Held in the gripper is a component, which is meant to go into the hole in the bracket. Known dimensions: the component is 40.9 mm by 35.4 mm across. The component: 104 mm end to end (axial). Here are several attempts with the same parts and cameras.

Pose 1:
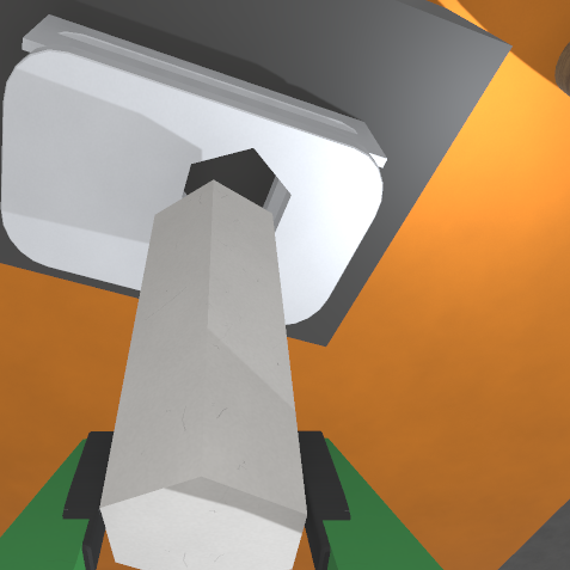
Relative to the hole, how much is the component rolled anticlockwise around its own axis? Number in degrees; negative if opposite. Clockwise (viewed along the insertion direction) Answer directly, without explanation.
+18
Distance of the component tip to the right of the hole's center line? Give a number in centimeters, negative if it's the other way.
-0.7
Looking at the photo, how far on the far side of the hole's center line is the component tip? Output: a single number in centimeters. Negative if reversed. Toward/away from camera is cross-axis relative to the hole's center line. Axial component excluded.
-0.1
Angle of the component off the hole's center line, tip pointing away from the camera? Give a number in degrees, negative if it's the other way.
-2
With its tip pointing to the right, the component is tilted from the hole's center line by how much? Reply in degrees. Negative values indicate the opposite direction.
+2
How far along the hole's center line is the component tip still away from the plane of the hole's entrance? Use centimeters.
2.7 cm

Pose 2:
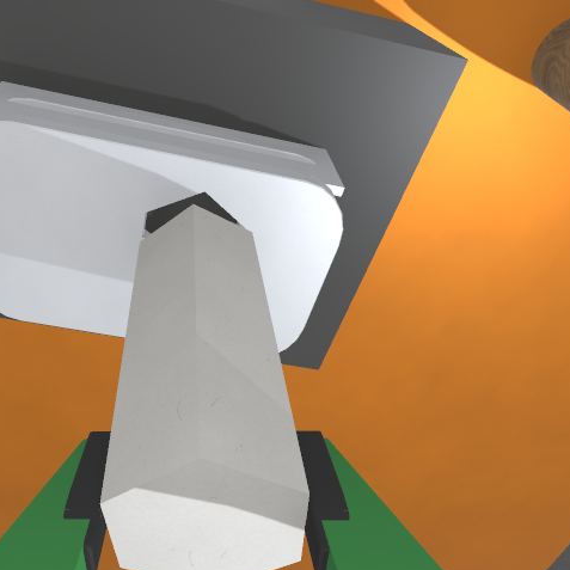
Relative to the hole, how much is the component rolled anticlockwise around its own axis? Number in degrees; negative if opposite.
+15
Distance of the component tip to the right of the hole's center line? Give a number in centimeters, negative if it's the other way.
+0.2
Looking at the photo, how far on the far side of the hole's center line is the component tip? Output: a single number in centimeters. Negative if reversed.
-0.2
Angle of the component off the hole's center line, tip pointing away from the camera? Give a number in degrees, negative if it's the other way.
+2
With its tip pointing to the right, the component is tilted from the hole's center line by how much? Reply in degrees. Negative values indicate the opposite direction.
-1
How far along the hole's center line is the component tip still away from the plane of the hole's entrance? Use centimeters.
1.6 cm

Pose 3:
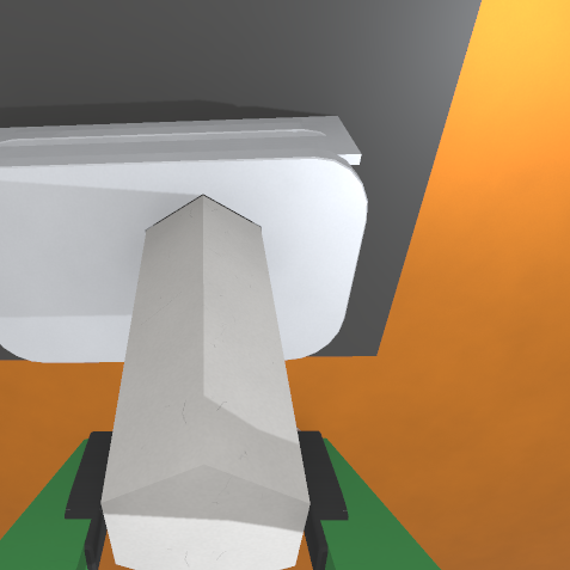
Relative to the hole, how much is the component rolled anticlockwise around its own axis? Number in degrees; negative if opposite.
0
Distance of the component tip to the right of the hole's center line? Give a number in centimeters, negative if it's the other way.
0.0
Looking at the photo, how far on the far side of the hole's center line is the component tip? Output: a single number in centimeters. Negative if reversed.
0.0
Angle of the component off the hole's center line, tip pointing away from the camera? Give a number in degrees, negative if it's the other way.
0
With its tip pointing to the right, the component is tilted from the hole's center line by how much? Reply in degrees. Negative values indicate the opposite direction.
0
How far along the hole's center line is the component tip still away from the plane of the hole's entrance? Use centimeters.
0.0 cm

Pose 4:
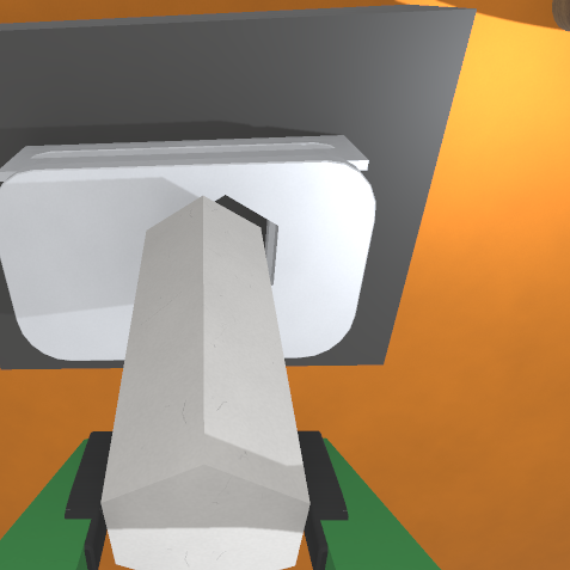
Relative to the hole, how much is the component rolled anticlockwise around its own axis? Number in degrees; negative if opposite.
0
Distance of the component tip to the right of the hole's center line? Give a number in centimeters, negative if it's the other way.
-0.7
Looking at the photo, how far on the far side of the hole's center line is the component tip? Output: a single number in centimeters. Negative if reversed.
-0.5
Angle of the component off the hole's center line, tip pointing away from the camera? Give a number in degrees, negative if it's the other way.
-5
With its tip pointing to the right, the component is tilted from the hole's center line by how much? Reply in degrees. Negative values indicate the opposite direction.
0
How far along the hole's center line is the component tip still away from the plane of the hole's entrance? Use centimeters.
1.4 cm
